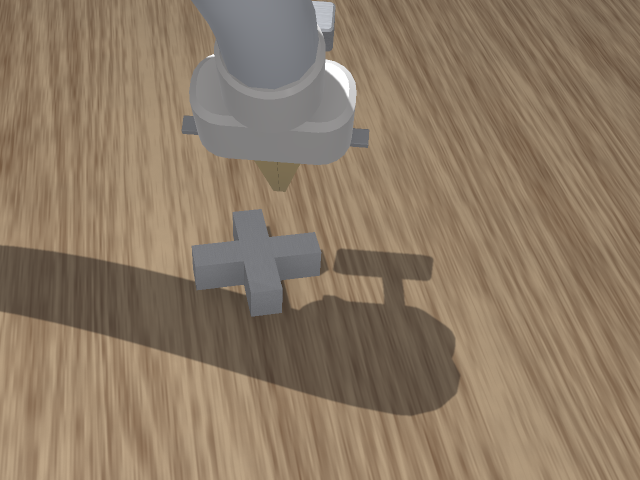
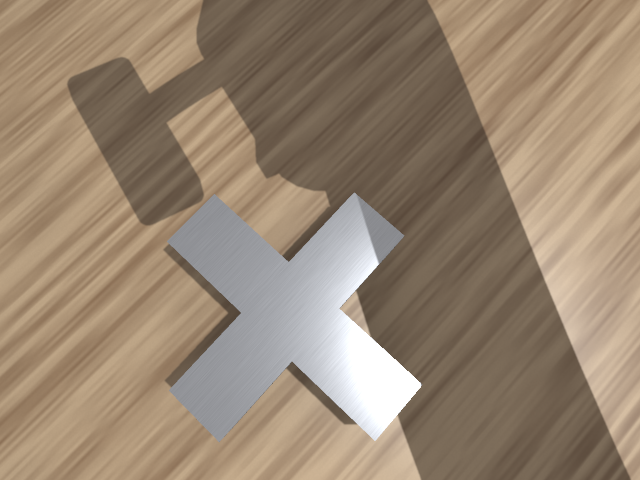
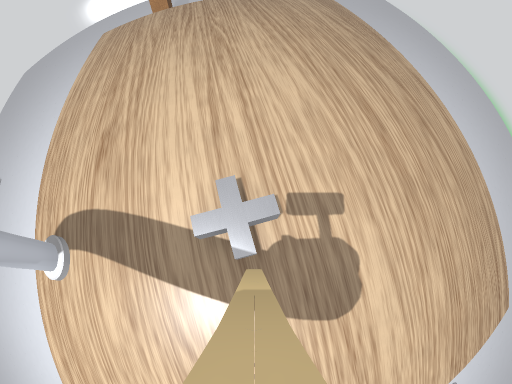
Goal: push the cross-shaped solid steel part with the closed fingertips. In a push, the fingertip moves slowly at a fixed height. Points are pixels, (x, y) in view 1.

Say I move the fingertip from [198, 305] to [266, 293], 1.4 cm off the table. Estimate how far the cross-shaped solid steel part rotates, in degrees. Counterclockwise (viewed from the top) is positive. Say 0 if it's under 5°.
17
